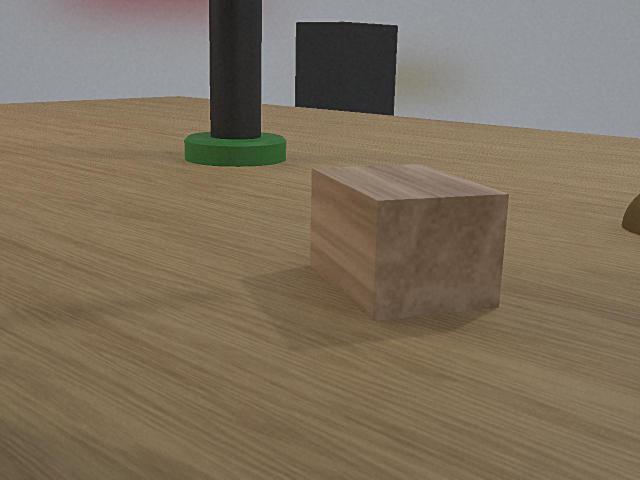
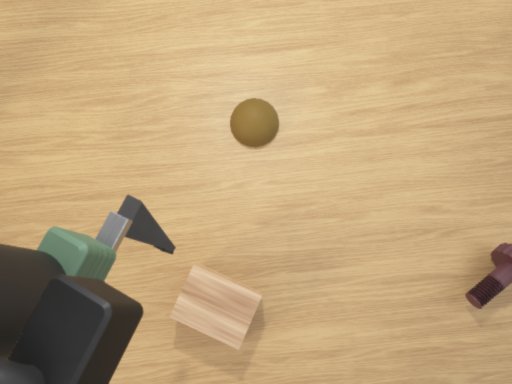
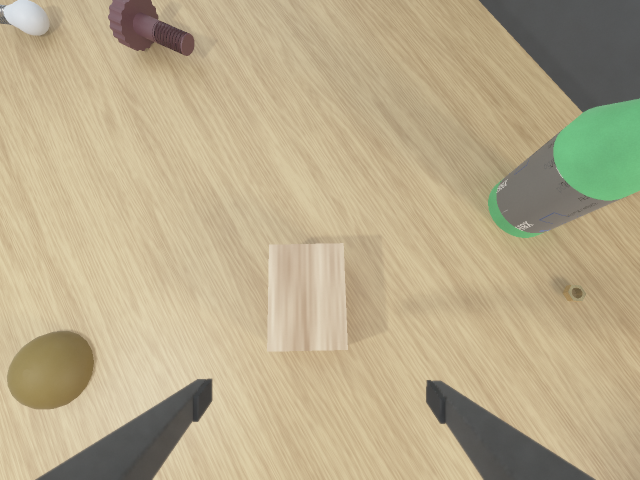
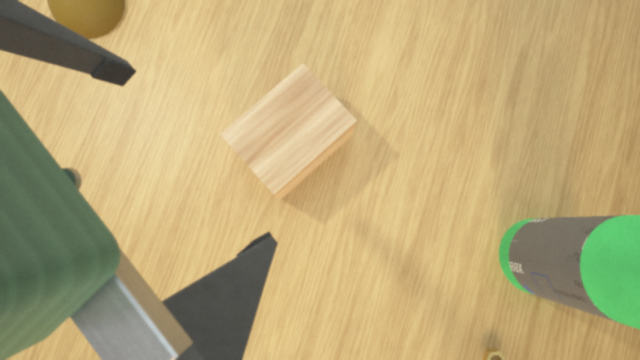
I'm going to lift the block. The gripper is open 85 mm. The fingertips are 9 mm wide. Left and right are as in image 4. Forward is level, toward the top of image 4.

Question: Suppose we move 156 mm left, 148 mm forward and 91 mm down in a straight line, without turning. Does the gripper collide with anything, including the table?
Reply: No.
